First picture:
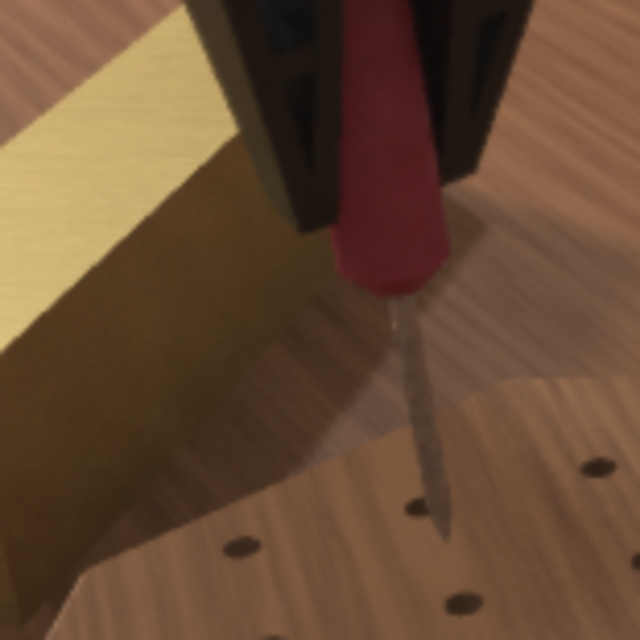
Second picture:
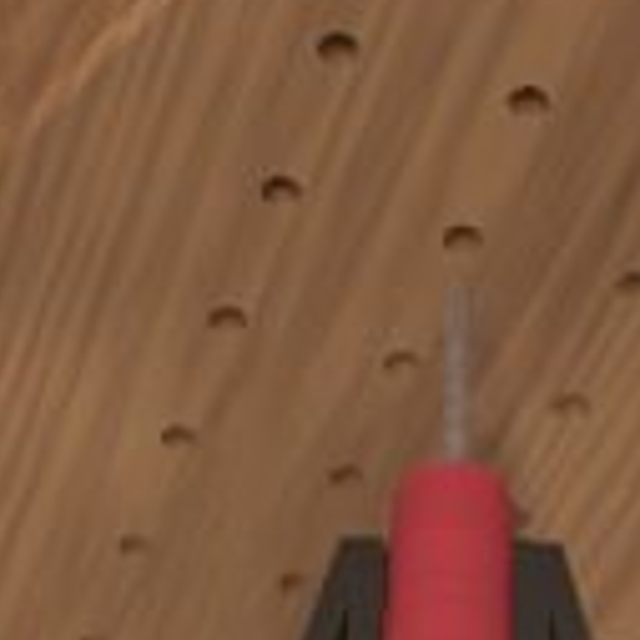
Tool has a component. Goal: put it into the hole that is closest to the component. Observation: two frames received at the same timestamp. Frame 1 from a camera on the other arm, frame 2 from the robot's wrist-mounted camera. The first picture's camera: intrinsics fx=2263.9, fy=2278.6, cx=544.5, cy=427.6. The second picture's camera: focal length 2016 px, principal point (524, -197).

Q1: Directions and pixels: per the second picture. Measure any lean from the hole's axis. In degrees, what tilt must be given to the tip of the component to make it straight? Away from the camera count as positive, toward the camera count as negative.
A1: -4°
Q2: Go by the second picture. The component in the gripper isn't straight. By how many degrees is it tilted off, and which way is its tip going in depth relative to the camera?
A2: 4°, tip away from the camera
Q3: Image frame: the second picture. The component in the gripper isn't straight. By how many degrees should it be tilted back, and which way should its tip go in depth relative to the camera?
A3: 4°, tip toward the camera
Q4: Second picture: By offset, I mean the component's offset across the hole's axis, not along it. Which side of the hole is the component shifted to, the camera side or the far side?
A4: The camera side, 1.4 mm.
